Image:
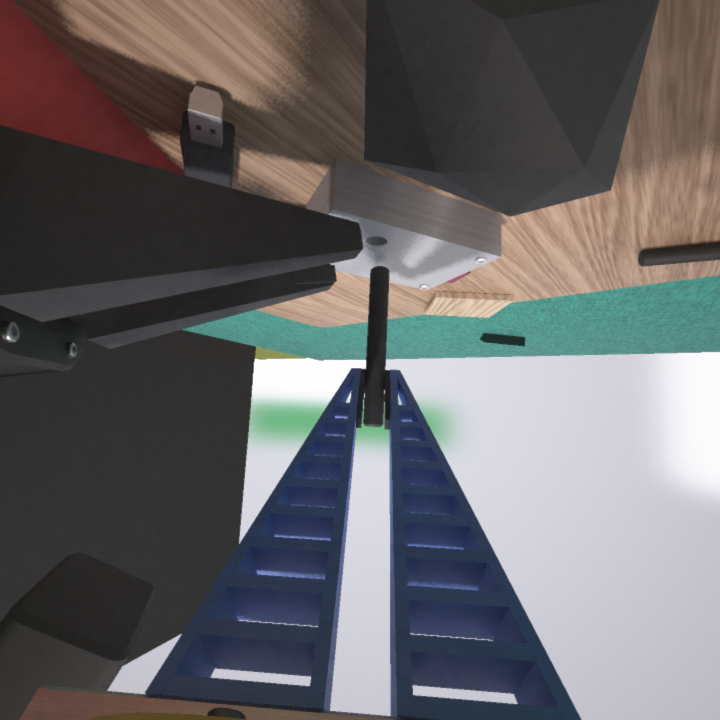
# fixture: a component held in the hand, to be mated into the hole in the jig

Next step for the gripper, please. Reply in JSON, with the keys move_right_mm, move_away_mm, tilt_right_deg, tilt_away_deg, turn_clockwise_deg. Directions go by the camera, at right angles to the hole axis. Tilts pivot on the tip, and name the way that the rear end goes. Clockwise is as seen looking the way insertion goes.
{"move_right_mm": -1.9, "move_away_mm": -11.5, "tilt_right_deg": 0, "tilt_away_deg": 0, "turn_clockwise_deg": 0}

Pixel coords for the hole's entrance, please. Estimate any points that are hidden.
(376, 241)

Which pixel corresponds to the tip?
(380, 268)

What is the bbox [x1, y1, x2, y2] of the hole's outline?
[365, 236, 386, 246]

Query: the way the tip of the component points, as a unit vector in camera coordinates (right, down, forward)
[0.05, -0.99, 0.12]

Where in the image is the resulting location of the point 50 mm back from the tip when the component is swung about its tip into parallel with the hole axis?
(374, 391)

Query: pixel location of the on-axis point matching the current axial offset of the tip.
(375, 257)

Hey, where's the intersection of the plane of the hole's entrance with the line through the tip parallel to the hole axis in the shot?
(380, 254)
